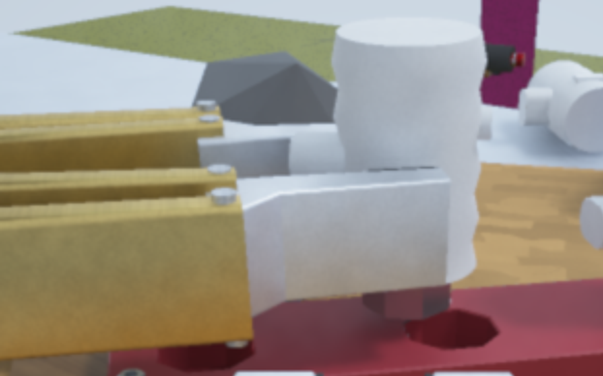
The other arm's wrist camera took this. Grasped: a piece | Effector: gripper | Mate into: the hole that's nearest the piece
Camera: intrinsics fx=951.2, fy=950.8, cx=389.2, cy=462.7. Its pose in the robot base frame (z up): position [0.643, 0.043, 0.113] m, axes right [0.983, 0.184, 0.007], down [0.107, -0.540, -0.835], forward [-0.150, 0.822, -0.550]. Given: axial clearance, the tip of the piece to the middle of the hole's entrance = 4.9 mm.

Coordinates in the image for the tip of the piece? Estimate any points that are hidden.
(407, 300)

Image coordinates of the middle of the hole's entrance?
(451, 328)

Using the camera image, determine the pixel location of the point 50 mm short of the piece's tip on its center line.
(408, 83)

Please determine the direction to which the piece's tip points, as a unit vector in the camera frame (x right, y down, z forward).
[0.01, 0.81, 0.59]

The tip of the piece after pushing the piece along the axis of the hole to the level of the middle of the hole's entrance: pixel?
(407, 318)

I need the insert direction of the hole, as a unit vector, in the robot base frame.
[0.00, 0.00, -1.00]

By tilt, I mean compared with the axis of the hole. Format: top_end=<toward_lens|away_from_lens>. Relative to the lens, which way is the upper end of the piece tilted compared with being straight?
top_end=toward_lens

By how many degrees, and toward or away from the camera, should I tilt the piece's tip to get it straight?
3 degrees, toward the camera.

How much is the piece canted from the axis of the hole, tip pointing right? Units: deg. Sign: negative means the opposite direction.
+1

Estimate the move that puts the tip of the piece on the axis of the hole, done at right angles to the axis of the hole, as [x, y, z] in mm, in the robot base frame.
[11.2, -3.0, 0.0]

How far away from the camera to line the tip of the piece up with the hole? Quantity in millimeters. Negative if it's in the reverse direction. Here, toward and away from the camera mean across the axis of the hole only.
-5

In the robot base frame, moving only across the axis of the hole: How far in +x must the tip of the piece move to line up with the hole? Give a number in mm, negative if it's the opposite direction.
+11
